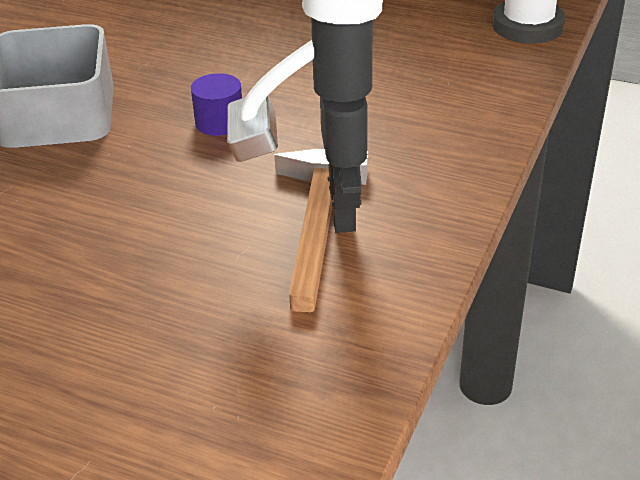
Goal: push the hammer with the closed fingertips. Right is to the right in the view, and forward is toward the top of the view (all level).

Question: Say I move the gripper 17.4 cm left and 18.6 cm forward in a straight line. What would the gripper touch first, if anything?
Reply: The hammer
